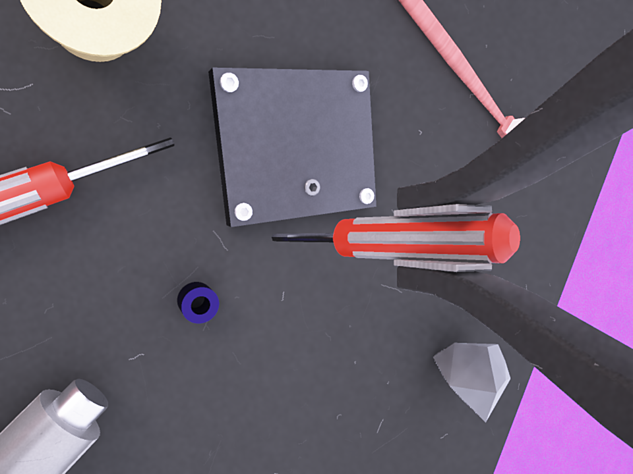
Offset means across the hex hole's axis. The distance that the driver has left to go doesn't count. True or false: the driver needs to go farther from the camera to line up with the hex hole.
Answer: True
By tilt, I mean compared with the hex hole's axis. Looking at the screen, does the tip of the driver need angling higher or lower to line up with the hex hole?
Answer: Higher
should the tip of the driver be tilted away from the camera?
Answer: yes
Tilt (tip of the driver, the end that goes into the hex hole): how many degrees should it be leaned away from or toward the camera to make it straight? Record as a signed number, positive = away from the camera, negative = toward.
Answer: 17°
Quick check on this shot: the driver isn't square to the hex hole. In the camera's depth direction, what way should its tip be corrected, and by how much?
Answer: Away from the camera, 17°
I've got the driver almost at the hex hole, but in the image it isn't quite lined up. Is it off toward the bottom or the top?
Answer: bottom
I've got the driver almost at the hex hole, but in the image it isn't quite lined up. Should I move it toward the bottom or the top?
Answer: top
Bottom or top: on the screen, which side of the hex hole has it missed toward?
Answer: bottom
